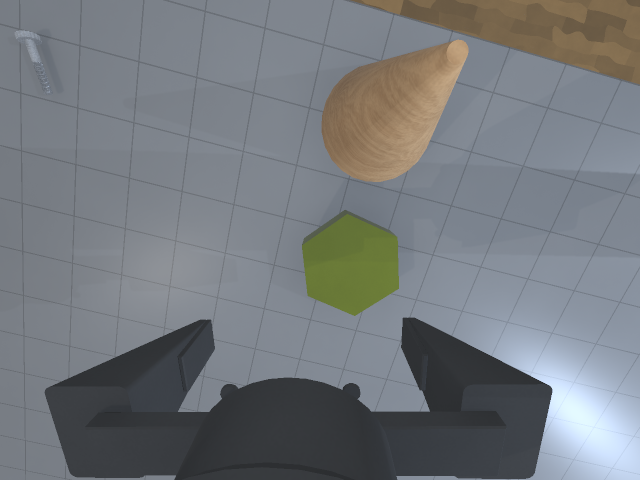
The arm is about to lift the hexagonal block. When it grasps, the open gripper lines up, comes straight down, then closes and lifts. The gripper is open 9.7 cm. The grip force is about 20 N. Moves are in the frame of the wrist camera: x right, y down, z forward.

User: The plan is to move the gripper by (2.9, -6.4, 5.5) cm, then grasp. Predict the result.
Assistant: It slips out as the fingers close.

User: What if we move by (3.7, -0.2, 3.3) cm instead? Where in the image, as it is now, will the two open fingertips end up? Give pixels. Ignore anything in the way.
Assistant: (292, 312) and (444, 310)

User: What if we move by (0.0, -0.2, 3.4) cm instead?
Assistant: (234, 312) and (385, 310)

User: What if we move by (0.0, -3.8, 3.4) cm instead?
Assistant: (234, 257) and (385, 254)

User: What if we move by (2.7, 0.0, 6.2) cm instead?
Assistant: (281, 305) and (412, 303)
